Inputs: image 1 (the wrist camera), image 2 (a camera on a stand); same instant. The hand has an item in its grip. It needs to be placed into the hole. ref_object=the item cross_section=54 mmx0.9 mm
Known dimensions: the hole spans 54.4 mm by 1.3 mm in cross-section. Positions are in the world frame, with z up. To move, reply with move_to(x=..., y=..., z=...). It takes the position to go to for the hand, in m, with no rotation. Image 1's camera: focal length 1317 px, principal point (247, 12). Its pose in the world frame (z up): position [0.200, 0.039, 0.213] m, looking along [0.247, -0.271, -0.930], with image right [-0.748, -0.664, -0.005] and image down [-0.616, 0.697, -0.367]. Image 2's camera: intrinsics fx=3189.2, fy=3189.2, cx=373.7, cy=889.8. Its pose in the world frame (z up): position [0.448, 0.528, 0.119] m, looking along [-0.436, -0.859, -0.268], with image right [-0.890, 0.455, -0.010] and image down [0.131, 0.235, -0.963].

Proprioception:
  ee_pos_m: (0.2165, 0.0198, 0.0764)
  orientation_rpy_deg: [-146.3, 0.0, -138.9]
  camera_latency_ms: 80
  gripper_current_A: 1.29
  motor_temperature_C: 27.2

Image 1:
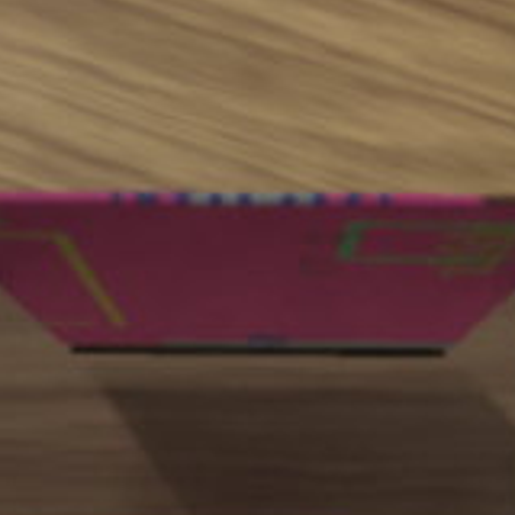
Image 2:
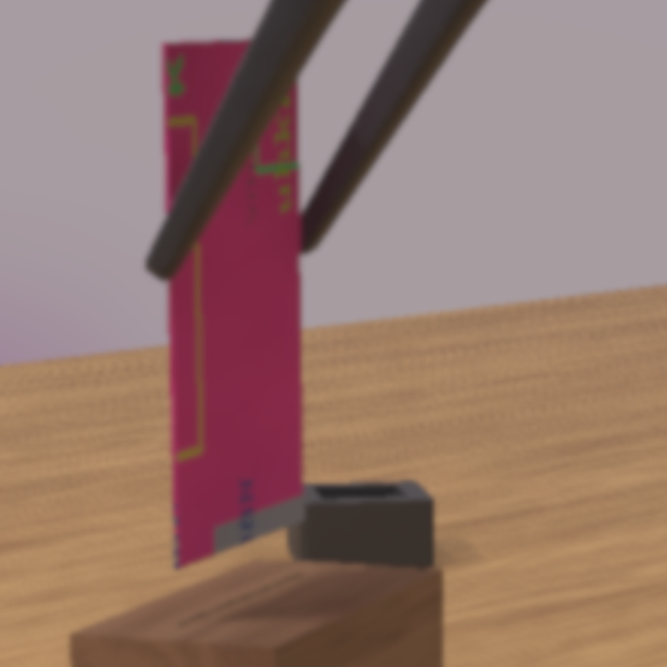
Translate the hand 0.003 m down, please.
move_to(x=0.2165, y=0.0198, z=0.0734)
